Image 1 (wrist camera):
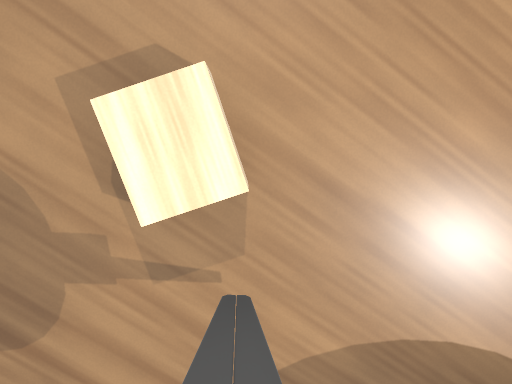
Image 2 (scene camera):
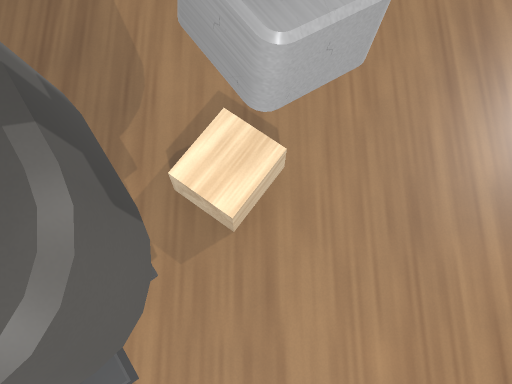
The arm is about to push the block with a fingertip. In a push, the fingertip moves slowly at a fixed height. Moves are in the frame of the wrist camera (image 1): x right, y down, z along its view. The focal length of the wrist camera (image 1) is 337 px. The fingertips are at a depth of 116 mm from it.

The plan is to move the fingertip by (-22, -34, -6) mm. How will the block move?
It slides, and turns clockwise by about 10° (seen from above).
